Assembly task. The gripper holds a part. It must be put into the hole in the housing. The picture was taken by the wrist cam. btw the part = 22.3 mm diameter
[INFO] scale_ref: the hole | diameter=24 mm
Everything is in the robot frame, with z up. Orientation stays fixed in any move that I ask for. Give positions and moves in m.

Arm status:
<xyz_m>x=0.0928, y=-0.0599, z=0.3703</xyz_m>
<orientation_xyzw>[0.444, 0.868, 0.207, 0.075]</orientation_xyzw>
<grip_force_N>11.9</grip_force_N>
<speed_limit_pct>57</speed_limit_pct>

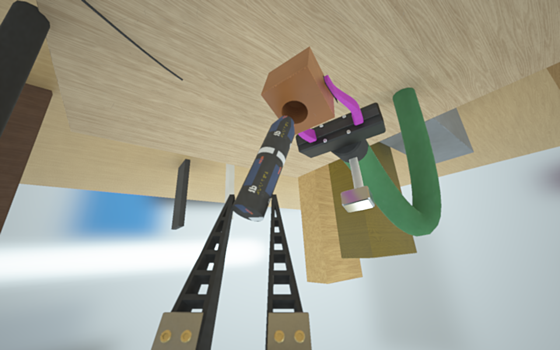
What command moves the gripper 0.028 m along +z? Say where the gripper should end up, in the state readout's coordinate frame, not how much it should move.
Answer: x=0.0928, y=-0.0599, z=0.3983
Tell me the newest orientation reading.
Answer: [0.444, 0.868, 0.207, 0.075]
